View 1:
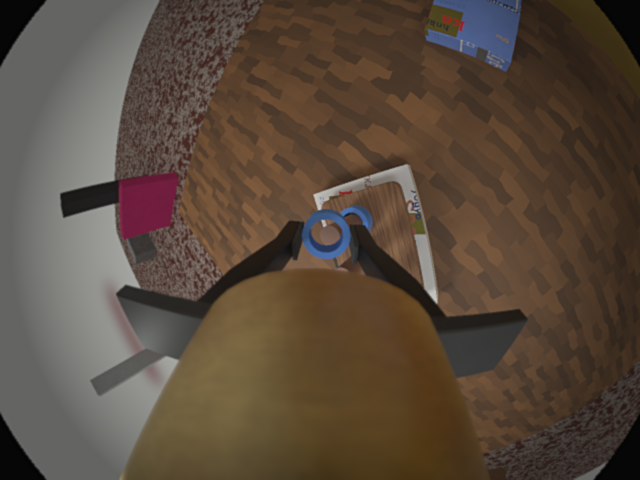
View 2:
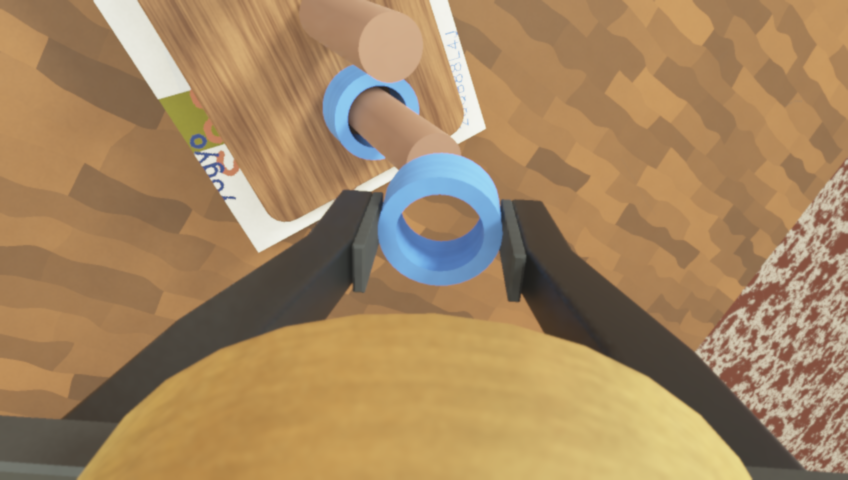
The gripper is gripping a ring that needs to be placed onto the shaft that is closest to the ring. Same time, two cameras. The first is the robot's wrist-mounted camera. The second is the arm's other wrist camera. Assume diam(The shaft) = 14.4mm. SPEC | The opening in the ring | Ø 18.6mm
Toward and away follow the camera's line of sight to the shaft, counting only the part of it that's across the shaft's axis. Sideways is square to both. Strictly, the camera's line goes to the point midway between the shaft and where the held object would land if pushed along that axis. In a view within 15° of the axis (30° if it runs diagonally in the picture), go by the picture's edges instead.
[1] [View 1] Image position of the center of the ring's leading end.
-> (326, 230)
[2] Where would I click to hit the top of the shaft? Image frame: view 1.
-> (329, 236)
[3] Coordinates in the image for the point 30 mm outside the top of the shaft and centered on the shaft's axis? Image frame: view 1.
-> (304, 250)
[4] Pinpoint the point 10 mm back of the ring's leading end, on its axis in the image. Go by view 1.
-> (326, 235)
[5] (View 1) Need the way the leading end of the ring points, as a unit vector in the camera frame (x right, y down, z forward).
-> [0.04, -0.29, 0.95]
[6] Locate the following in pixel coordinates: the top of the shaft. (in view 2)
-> (434, 162)
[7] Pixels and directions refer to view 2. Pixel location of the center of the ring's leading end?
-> (441, 206)
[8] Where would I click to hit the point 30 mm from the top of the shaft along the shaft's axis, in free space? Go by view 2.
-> (498, 214)
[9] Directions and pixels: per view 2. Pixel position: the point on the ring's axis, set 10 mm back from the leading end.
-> (440, 227)
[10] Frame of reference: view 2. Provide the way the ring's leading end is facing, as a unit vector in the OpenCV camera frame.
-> [0.05, -0.50, 0.86]
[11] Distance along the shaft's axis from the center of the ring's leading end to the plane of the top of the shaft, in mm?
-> 10 mm
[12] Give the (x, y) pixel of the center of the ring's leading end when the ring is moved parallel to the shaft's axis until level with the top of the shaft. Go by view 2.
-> (424, 190)
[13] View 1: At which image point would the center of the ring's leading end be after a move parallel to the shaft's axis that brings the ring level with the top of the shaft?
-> (333, 226)
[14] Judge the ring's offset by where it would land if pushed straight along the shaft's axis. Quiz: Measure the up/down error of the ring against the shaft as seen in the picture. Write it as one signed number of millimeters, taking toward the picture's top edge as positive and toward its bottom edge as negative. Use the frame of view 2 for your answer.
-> -7 mm
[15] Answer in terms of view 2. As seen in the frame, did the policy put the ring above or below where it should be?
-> Below
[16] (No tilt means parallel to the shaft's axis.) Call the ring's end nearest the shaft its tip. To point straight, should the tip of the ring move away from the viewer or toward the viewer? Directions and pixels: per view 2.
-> toward
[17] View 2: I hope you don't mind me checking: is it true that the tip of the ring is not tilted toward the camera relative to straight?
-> Yes
